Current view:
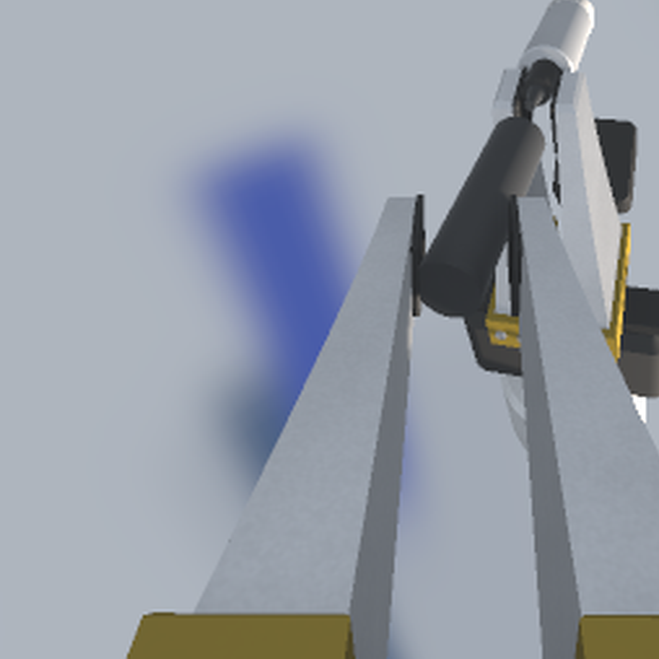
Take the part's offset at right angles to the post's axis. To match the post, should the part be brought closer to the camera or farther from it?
Closer
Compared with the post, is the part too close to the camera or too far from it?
Too far
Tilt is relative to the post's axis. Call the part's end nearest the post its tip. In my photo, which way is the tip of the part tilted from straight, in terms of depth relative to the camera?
Toward the camera
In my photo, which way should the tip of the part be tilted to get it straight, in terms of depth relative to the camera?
Away from the camera
